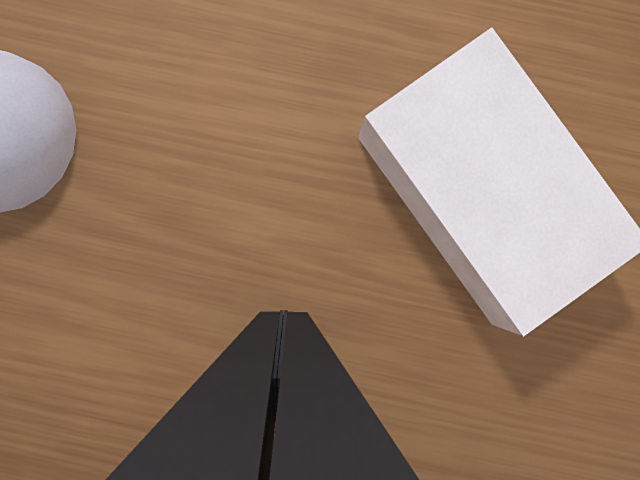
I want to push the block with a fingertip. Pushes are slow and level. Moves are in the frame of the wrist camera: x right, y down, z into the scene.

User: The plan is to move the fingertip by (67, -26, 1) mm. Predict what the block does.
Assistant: It slides, and turns counterclockwise by about 30° (seen from above).

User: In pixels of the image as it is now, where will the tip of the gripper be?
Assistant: (506, 242)

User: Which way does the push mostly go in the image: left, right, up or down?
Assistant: right

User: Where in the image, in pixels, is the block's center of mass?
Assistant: (491, 186)

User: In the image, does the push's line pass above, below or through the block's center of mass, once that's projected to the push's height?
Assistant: Below it

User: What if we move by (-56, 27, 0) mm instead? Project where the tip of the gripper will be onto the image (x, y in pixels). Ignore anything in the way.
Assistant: (98, 420)

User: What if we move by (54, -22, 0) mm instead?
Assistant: (464, 256)
